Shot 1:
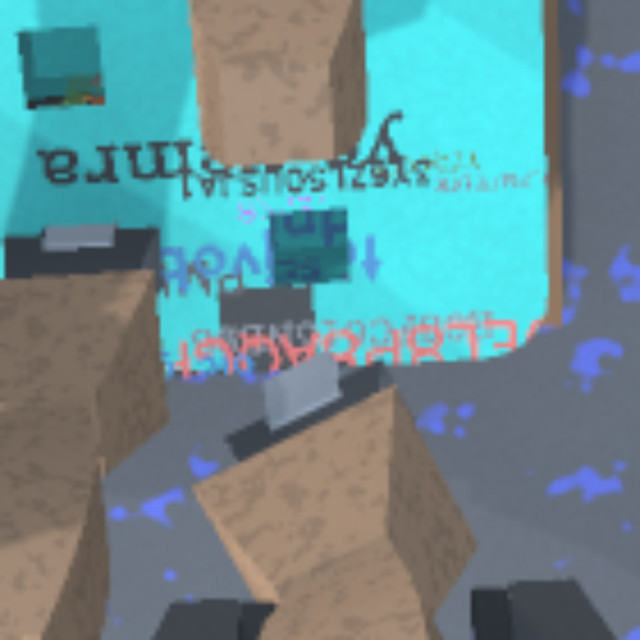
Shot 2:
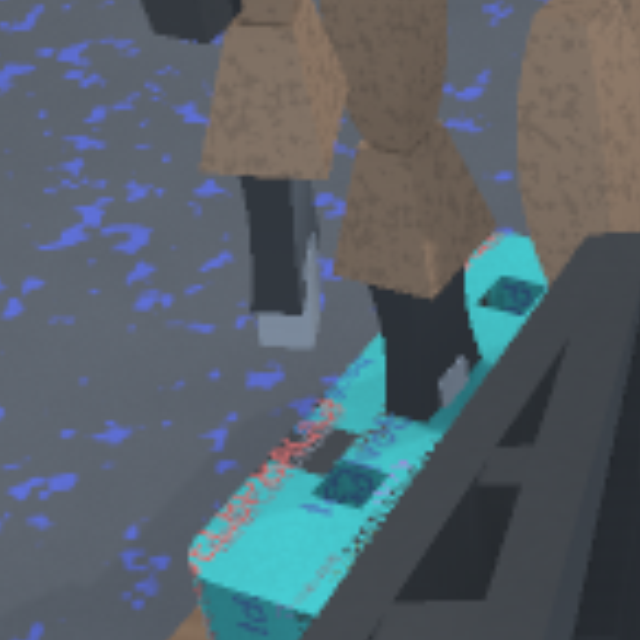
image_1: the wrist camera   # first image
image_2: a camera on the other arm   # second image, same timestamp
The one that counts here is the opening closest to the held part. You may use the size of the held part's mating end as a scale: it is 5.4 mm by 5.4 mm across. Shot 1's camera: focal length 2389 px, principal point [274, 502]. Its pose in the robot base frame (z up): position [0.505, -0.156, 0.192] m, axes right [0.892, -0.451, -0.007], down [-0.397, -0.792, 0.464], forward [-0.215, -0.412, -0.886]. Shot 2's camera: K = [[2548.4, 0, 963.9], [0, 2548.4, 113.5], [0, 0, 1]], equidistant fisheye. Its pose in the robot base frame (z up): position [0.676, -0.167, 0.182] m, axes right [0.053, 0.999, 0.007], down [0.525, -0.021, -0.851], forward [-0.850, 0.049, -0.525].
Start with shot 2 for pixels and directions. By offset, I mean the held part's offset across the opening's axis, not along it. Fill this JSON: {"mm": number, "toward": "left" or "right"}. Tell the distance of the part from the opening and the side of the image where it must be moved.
{"mm": 3.2, "toward": "right"}
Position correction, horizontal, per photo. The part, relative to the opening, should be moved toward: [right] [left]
Right
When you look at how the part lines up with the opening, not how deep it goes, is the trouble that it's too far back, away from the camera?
Yes
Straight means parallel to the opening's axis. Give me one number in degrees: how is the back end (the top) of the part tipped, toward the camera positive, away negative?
+7°
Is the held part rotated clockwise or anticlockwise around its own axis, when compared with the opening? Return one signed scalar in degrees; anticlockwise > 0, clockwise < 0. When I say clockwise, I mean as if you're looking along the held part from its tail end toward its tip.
23
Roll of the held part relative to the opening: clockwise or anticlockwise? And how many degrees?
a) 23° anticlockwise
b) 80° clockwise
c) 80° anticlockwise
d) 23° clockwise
a
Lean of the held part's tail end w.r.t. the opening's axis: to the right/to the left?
Right
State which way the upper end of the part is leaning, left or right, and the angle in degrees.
Right, 4 degrees
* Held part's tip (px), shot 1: [312, 395]
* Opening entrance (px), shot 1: [309, 247]
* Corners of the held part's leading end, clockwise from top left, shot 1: [262, 380], [328, 347], [362, 409], [296, 443]
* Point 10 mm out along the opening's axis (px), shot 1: [310, 296]
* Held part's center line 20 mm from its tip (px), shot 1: [330, 487]
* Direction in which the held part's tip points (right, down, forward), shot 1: [-0.04, -0.34, 0.94]
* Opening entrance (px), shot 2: [350, 484]
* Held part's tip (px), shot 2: [291, 329]
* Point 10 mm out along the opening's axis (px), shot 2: [337, 408]
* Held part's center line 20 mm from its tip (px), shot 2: [278, 175]
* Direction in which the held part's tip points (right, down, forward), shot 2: [-0.11, 0.79, 0.60]
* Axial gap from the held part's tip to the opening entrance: 18.7 mm
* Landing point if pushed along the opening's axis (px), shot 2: [316, 473]
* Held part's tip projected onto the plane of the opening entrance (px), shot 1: [310, 296]
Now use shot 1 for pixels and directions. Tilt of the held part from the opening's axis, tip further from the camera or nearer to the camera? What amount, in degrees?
Further, 8°
